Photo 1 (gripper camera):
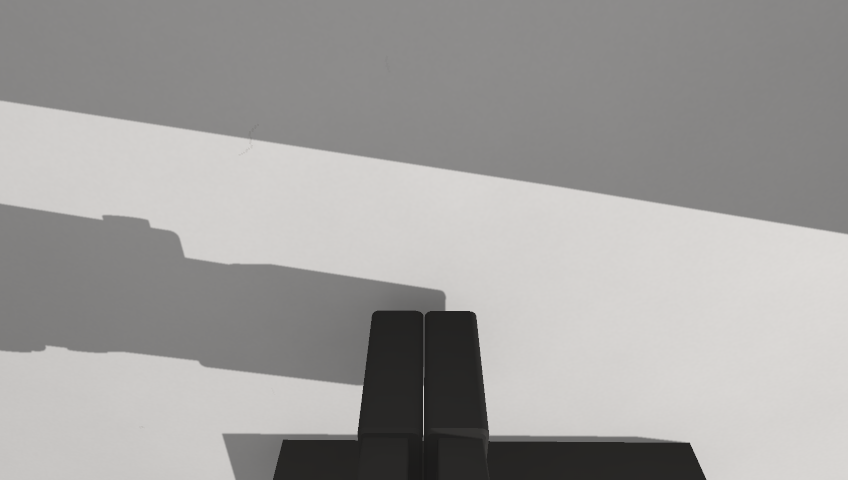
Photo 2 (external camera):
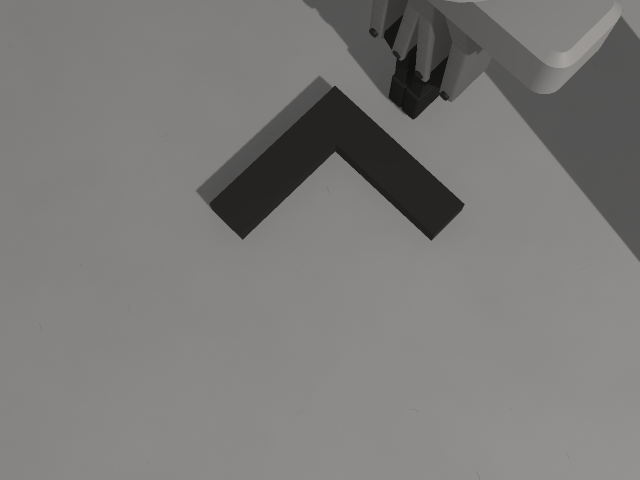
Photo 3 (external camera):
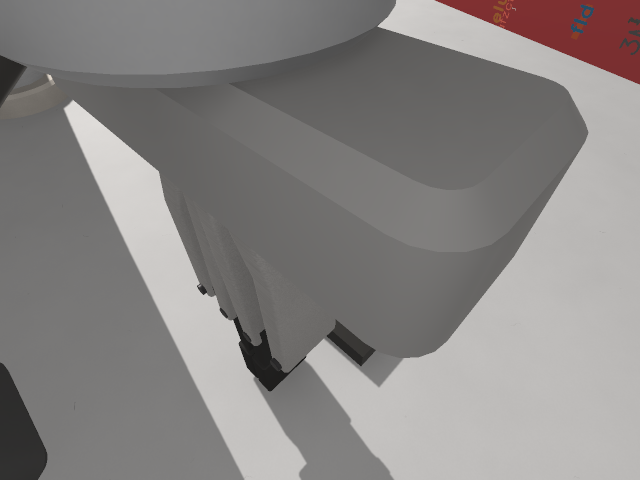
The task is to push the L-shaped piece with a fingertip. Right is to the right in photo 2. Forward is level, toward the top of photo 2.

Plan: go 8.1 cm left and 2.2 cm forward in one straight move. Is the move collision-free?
No.
